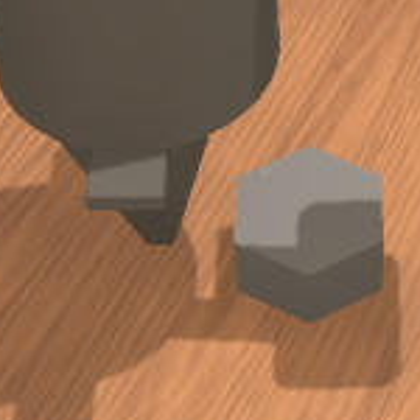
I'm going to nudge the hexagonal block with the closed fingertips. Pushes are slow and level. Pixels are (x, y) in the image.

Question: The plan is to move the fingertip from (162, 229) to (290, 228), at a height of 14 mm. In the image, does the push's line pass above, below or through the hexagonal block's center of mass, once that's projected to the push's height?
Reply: Through it

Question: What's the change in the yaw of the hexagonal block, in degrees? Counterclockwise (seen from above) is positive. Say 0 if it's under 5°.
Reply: 0
